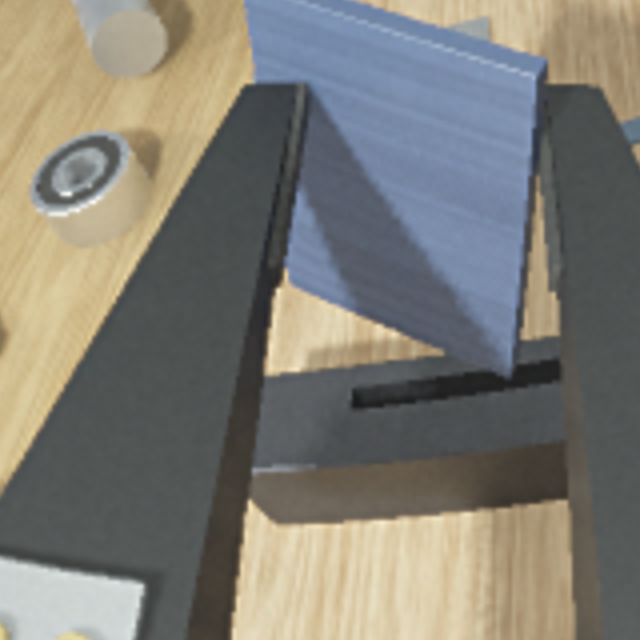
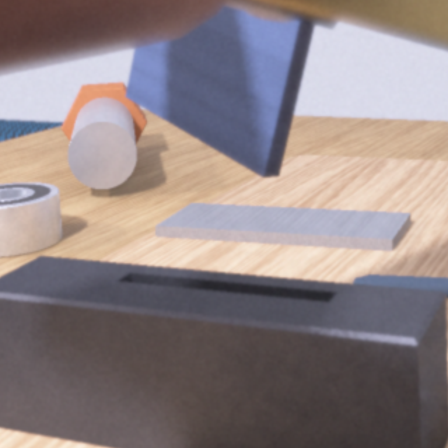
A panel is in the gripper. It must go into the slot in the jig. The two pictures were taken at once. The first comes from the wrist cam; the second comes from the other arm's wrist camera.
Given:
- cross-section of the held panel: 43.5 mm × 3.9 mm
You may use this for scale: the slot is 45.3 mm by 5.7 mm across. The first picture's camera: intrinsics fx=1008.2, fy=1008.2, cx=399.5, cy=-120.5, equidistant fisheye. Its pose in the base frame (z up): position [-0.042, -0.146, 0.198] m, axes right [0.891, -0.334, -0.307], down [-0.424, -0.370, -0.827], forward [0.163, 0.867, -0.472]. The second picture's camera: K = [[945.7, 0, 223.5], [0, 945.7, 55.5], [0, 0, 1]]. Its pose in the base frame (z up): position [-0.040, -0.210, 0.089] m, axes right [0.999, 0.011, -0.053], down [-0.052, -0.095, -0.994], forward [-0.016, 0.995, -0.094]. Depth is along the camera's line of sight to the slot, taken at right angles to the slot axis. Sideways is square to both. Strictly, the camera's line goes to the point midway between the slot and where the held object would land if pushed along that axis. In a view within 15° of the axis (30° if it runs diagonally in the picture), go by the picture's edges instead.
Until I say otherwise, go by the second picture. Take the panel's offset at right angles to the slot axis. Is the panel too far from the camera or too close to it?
Too close to the camera, by 3.9 mm.
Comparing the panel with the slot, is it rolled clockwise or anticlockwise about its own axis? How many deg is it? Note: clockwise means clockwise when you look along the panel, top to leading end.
clockwise, 26 degrees
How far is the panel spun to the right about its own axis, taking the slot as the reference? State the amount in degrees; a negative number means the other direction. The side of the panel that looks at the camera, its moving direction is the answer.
-26
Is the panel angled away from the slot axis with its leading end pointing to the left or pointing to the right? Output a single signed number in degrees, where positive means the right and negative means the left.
-15
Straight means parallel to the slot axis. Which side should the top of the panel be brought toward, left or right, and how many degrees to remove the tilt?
Left, 15°
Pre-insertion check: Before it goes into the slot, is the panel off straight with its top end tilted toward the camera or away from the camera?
Its top end is tilted 7° toward the camera.
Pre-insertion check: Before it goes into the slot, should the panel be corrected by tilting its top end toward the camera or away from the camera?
Its top end should be tilted 7° away from the camera.
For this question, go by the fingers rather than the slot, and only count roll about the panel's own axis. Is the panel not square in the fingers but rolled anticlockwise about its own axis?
no
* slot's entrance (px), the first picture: (458, 385)
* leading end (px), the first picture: (400, 324)
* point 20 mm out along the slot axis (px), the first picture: (429, 333)
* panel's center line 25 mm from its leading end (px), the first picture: (396, 236)
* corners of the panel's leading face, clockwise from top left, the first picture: (301, 271), (519, 361), (509, 378), (289, 285)
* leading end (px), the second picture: (195, 134)
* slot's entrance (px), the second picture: (223, 286)
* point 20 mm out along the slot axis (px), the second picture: (218, 187)
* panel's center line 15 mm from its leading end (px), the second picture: (212, 58)
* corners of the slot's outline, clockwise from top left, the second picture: (116, 281), (130, 272), (337, 292), (329, 302)
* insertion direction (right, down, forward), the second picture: [0.05, 0.99, 0.09]
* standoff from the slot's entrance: 31.5 mm
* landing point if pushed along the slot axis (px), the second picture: (204, 294)
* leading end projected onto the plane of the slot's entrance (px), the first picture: (449, 408)
